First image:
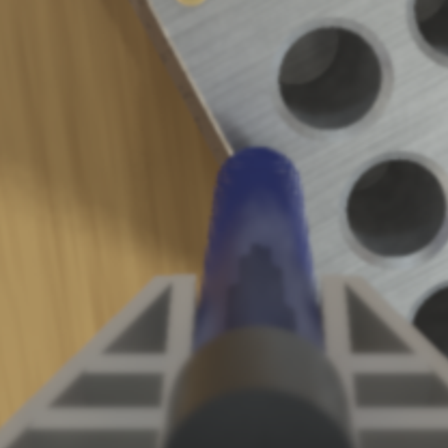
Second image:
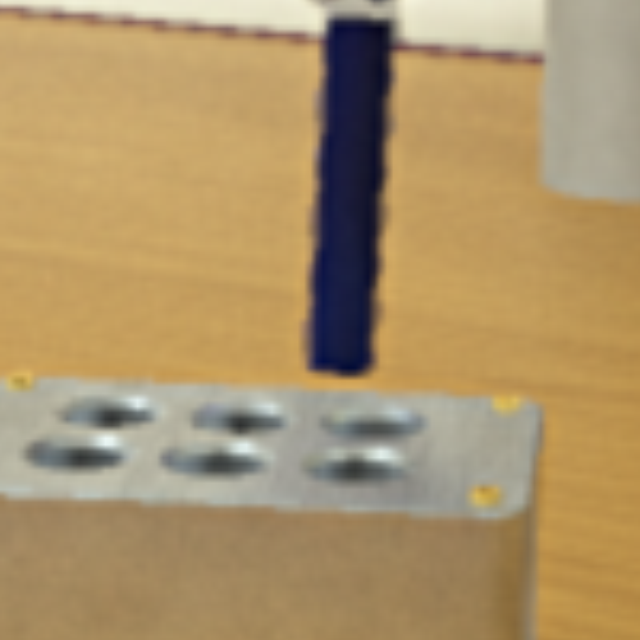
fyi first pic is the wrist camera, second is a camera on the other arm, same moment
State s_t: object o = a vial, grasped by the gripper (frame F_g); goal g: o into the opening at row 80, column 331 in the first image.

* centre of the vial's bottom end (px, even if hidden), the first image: (258, 187)
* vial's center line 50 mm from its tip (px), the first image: (258, 305)
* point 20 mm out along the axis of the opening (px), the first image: (357, 107)
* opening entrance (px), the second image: (373, 422)
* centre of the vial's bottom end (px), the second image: (339, 369)
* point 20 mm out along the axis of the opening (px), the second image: (374, 282)
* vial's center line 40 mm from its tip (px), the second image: (356, 86)
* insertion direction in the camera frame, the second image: [-0.01, 0.89, 0.46]
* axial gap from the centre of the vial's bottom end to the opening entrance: 3.5 mm
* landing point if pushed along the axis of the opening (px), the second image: (339, 392)
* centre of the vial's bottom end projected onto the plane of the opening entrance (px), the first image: (255, 181)
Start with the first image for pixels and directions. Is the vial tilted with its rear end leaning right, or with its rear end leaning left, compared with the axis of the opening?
left
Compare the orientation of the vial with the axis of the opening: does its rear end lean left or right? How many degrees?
left, 5.3°
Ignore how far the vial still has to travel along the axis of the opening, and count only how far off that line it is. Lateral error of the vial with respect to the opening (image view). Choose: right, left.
Left
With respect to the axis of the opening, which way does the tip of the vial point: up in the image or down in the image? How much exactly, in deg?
down, 0.7°
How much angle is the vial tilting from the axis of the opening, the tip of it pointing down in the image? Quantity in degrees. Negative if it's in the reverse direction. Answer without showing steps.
0.7
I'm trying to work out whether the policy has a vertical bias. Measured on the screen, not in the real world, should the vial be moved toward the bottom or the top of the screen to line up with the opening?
Top
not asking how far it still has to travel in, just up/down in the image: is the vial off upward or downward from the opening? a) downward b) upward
a
